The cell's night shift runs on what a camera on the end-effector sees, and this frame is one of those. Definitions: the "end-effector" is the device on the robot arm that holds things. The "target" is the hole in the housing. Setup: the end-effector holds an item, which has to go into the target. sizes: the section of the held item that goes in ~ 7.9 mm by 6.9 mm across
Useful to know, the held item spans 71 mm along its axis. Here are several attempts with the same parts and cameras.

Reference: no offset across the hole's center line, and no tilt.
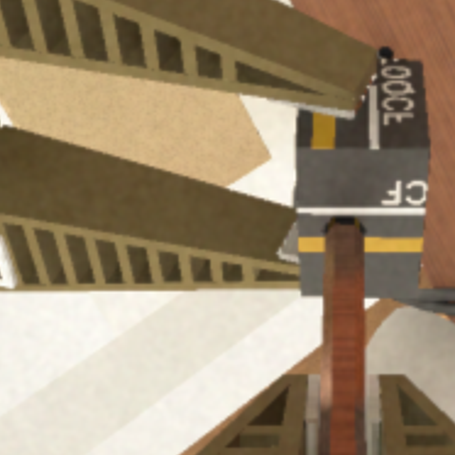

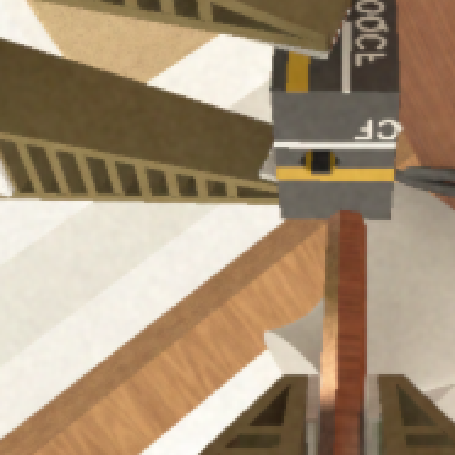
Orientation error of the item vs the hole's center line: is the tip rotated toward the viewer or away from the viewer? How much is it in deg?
4 degrees away
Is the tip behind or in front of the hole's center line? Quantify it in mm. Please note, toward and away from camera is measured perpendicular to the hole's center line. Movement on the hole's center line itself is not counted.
4.4 mm in front
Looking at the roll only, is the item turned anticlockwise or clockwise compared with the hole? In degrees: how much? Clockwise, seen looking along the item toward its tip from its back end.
10 degrees clockwise
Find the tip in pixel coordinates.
[346, 220]
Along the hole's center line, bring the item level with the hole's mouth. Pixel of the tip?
[347, 149]
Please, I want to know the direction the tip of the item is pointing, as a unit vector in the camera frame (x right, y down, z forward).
[-0.01, -0.76, 0.65]

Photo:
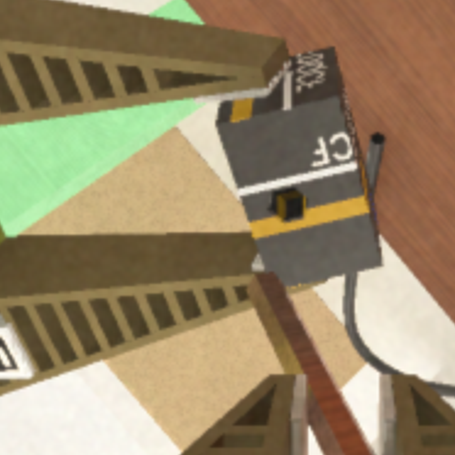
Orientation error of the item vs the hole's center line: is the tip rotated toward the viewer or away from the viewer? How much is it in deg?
4 degrees away
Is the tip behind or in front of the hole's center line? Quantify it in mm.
12.7 mm behind
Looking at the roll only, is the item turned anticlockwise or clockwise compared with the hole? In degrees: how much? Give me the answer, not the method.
14 degrees clockwise
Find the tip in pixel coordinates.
[264, 286]
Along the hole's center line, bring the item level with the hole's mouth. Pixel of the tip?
[266, 254]
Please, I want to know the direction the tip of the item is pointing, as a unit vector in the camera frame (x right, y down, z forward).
[-0.35, -0.42, 0.83]

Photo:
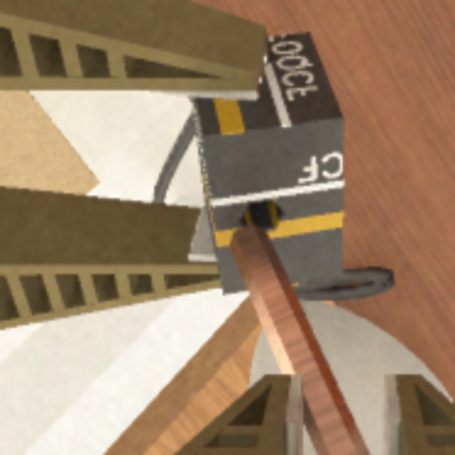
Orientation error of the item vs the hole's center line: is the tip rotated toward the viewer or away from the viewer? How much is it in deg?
5 degrees toward
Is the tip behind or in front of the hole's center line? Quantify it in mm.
3.2 mm behind
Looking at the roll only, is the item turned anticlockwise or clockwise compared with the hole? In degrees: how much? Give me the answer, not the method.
12 degrees anticlockwise
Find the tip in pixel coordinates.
[246, 236]
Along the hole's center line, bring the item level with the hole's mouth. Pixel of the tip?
[246, 233]
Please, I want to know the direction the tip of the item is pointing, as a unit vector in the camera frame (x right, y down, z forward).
[-0.40, -0.68, 0.61]

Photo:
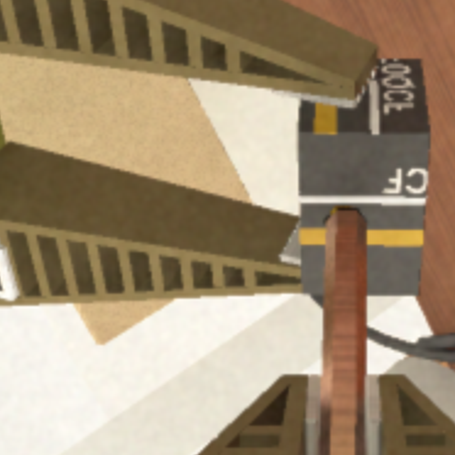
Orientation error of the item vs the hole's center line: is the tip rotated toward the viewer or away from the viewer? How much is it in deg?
12 degrees toward
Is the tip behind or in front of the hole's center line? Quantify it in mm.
3.9 mm in front
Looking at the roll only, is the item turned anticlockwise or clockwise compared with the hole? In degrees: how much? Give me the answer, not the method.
0 degrees
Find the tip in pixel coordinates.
[346, 220]
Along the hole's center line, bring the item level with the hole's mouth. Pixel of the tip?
[346, 206]
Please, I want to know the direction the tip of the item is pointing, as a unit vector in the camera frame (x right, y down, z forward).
[-0.01, -0.76, 0.65]
